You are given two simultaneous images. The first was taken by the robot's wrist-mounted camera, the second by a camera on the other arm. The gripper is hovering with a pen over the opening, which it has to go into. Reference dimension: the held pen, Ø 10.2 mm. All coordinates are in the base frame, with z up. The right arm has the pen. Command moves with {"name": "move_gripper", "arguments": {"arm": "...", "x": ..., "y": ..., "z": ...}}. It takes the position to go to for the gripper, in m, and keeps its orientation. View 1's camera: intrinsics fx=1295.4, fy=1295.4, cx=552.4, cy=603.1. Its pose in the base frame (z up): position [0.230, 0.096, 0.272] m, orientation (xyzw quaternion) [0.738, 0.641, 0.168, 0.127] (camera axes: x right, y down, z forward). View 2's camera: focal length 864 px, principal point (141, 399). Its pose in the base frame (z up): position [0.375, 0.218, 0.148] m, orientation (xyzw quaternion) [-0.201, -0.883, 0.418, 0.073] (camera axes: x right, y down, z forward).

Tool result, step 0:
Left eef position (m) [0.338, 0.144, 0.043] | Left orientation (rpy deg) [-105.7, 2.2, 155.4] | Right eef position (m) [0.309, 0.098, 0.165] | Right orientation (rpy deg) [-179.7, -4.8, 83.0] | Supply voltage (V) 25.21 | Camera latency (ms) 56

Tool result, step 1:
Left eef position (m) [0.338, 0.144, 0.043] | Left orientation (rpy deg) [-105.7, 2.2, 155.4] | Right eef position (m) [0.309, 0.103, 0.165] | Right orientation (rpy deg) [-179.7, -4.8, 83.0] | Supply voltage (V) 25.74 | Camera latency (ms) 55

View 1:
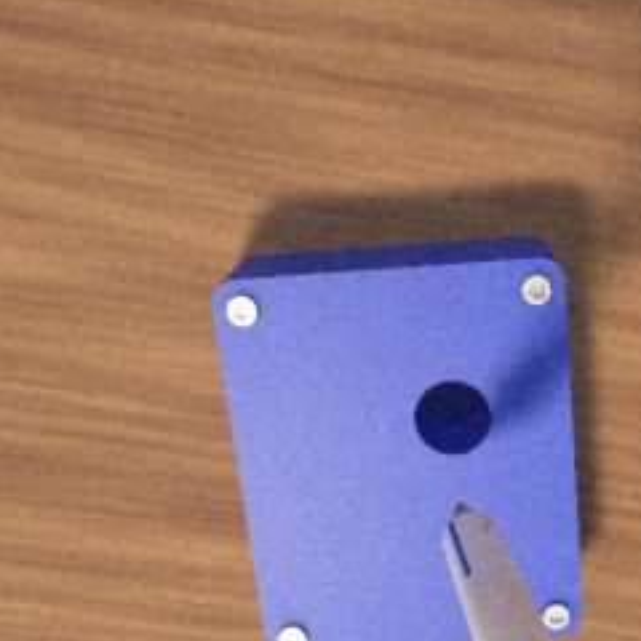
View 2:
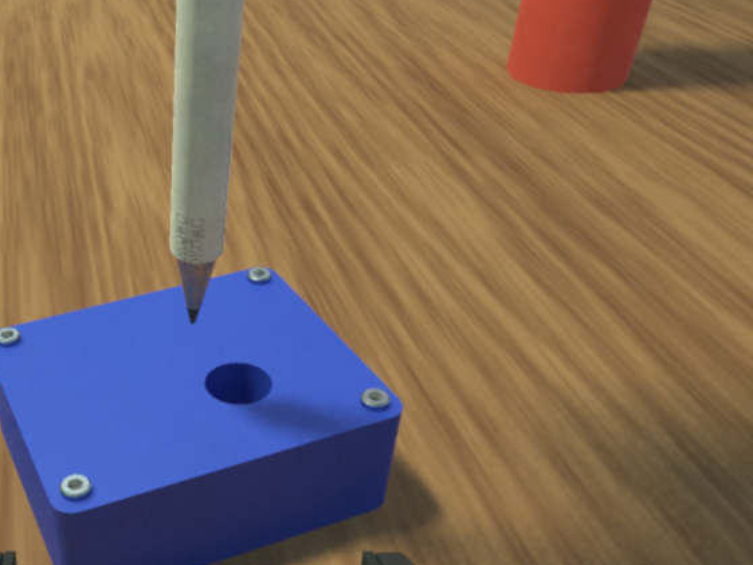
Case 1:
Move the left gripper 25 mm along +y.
{"name": "move_gripper", "arguments": {"arm": "left", "x": 0.338, "y": 0.169, "z": 0.043}}

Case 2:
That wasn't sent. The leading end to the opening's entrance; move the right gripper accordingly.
{"name": "move_gripper", "arguments": {"arm": "right", "x": 0.298, "y": 0.104, "z": 0.146}}
